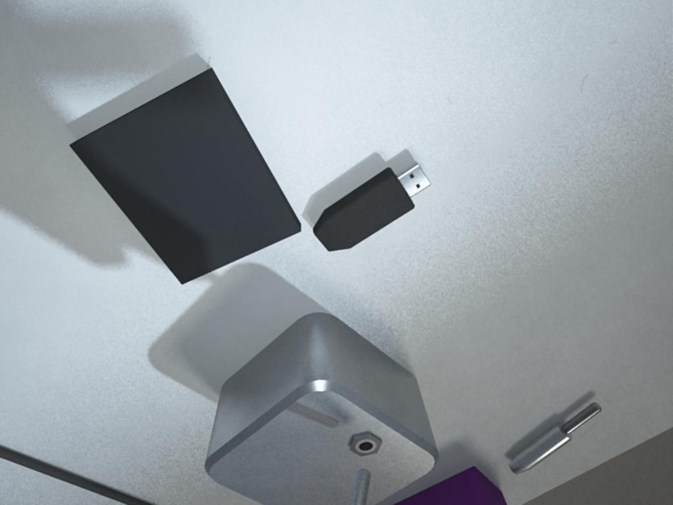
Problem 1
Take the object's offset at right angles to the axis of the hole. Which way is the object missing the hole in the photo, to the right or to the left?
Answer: It's missing it to the left.
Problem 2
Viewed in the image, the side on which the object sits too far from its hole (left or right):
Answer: Left
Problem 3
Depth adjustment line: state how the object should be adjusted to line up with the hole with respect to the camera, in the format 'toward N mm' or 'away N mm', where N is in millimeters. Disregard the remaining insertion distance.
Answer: away 2.5 mm
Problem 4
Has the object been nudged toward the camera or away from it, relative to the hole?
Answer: Toward it
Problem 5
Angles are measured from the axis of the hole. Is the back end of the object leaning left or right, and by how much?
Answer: Left, 16°
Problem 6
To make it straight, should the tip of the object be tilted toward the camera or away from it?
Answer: The tip should be tilted 6° toward the camera.
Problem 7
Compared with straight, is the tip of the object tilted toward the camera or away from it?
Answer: The tip is tilted 6° away from the camera.
